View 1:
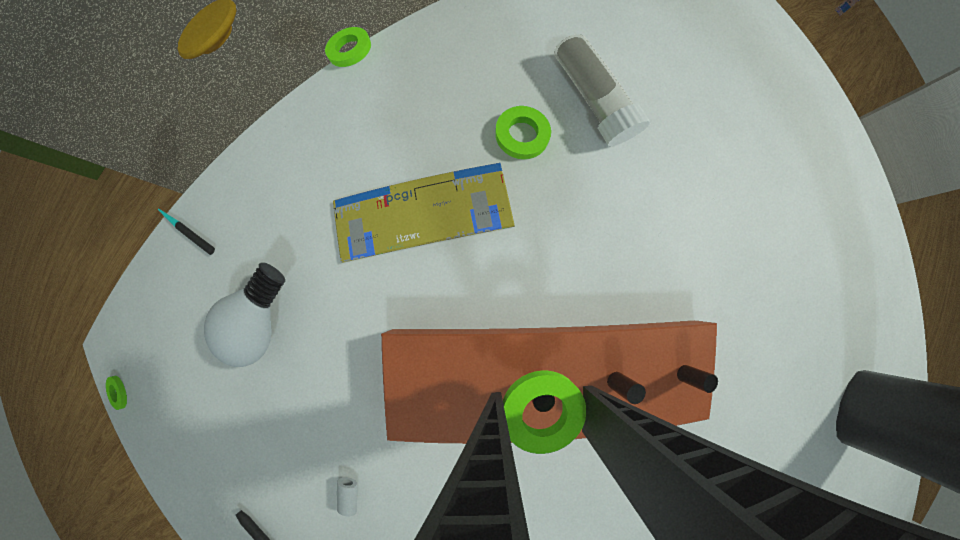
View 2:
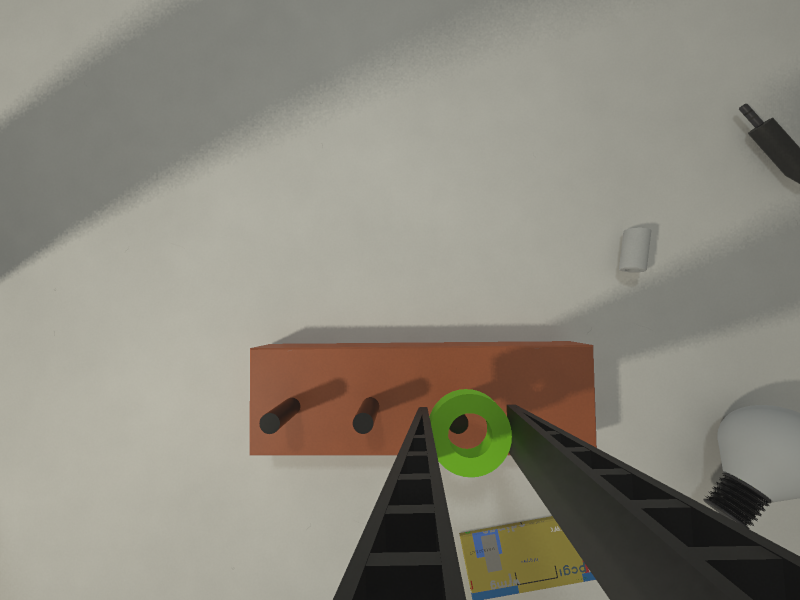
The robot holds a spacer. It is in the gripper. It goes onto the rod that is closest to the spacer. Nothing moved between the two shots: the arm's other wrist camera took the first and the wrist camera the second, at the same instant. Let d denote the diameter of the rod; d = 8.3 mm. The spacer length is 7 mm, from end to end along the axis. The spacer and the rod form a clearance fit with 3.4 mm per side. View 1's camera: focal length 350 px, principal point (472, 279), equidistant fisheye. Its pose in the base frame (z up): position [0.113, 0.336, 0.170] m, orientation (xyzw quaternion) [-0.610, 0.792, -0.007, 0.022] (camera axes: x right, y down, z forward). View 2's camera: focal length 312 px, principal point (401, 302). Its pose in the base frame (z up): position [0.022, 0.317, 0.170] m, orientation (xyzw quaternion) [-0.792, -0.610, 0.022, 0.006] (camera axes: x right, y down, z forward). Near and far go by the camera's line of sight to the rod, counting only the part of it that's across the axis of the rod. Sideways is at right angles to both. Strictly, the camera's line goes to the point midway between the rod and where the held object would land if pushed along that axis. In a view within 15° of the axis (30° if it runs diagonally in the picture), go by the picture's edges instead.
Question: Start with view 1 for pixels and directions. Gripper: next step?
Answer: It's lined up and straight, so push it straight on.
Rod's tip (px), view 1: (544, 401)
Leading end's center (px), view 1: (541, 409)
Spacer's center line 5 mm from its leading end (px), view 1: (543, 413)
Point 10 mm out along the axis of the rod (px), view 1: (549, 410)
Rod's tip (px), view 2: (458, 423)
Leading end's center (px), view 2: (466, 427)
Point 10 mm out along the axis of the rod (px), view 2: (462, 432)
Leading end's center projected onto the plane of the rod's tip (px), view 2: (463, 421)
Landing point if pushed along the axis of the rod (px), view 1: (538, 403)
